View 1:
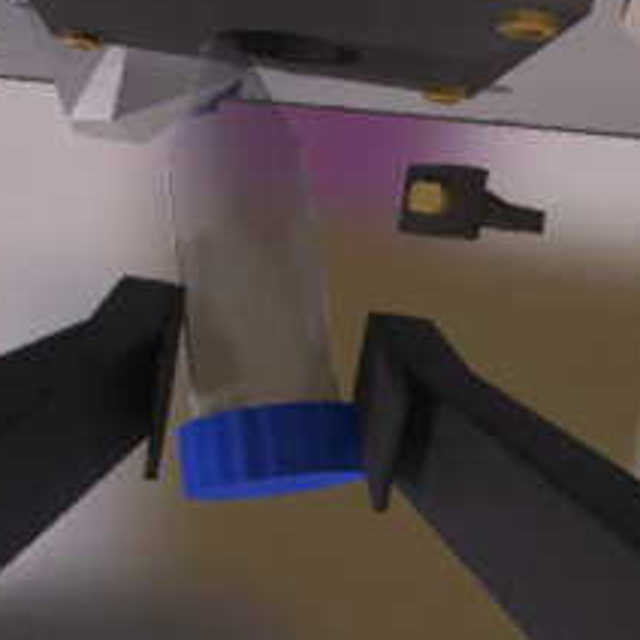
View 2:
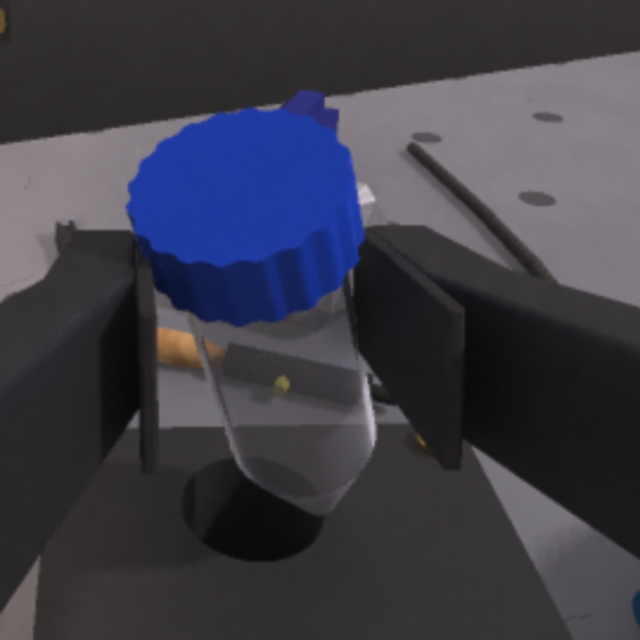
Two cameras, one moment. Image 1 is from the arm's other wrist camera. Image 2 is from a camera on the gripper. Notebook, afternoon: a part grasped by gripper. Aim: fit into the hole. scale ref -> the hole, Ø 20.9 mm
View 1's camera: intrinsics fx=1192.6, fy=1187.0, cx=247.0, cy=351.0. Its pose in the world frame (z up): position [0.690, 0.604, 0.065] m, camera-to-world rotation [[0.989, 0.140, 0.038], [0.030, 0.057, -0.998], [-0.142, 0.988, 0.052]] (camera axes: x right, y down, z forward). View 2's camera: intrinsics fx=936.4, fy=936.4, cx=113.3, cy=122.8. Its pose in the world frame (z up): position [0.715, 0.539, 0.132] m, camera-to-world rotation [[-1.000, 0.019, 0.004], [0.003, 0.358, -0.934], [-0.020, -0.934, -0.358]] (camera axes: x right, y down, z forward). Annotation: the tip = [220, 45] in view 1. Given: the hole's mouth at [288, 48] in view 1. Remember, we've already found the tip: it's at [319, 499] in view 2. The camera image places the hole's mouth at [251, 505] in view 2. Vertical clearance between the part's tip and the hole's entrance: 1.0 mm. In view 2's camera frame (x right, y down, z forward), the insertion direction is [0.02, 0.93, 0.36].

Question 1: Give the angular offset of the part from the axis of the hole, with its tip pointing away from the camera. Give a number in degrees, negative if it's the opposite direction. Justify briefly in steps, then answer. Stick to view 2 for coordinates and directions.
If it were straight, the part would be seen about 48° from end-on
It's seen about 30° from end-on
Its back end leans 48 - 30 = 18° closer to the camera, so its tip points farther from the camera
Final answer: 18
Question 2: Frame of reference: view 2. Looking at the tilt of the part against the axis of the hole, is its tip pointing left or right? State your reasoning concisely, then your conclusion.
Tip at [319, 499]
50 mm back along its center line: [259, 268]
If it were straight, that would be at [342, 189]
The difference has a component of 77.9 px left
At about 8.41 px/mm, that's 77.9 / 8.41 = 9.3 mm
Its back end leans asin(9.3 / 50) = 11° that way, so its tip points right
Final answer: right
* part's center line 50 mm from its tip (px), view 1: [263, 384]
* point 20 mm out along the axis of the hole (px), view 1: [268, 186]
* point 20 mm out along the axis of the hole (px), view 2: [256, 393]
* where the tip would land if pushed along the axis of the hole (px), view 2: [318, 505]
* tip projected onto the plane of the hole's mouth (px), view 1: [221, 38]
